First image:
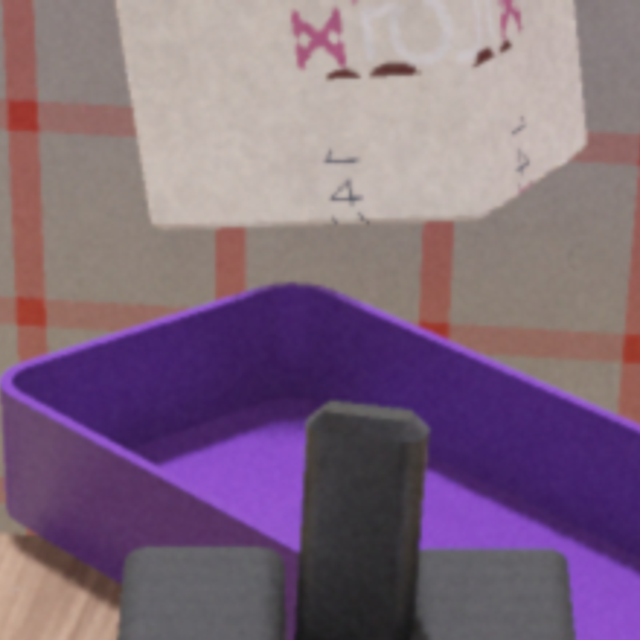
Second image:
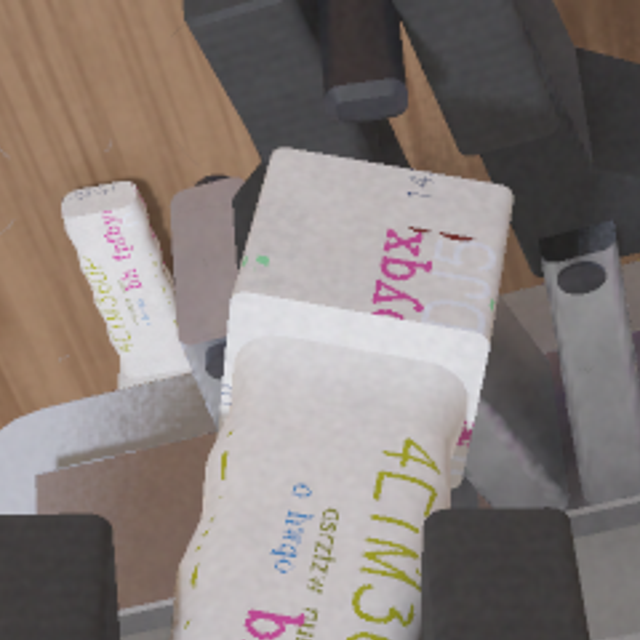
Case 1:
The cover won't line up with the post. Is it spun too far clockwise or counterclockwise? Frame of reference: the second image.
It's spun 14° too far clockwise.
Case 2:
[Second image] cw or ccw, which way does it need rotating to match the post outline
ccw
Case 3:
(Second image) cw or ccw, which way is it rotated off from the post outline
cw
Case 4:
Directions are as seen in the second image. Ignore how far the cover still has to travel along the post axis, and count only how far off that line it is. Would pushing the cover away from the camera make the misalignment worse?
Yes
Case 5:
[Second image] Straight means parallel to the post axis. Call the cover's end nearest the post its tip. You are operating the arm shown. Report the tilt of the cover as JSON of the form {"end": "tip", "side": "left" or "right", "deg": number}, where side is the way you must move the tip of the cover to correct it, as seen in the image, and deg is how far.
{"end": "tip", "side": "left", "deg": 11}
